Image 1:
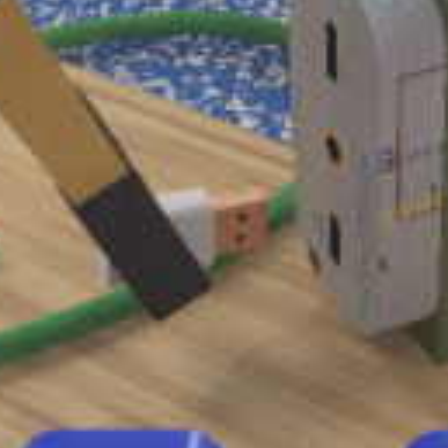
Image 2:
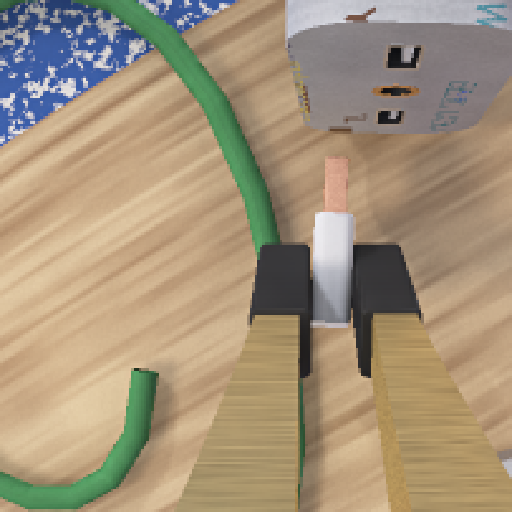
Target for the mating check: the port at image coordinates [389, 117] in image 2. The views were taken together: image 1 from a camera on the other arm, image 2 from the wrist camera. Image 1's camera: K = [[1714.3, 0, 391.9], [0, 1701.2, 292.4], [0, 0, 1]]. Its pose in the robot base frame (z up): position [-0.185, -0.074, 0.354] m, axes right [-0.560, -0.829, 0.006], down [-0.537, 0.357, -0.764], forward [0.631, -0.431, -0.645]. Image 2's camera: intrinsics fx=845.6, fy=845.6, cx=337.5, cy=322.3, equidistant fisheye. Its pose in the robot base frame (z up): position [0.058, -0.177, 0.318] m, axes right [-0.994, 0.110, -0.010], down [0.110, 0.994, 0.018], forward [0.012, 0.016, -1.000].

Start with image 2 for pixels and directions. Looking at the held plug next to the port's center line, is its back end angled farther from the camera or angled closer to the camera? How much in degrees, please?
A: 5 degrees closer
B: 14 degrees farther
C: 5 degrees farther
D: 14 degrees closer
A
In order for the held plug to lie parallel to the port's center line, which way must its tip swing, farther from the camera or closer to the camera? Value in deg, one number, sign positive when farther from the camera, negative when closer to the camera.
-5
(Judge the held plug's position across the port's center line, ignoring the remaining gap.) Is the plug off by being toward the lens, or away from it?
Toward the lens, 2.2 mm.
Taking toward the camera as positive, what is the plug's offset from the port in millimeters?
2.2 mm
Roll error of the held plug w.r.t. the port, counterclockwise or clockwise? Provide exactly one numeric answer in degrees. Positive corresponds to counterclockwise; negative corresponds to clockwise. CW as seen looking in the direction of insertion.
-3
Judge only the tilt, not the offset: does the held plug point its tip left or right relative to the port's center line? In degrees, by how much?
2 degrees right
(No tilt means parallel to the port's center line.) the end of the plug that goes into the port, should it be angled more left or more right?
left
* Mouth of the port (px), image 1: [335, 239]
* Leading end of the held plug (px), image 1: [263, 216]
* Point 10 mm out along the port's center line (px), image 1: [290, 253]
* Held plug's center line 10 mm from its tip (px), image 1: [217, 225]
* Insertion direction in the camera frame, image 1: [0.89, -0.29, 0.36]
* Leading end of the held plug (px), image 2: [336, 163]
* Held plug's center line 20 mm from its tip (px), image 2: [332, 257]
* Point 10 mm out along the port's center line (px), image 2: [390, 162]
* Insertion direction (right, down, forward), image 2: [0.00, -1.00, -0.02]
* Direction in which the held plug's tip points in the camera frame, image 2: [0.05, -1.00, 0.06]
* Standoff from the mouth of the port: 10.6 mm
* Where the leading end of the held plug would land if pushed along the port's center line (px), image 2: [336, 114]
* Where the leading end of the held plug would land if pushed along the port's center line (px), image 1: [311, 201]
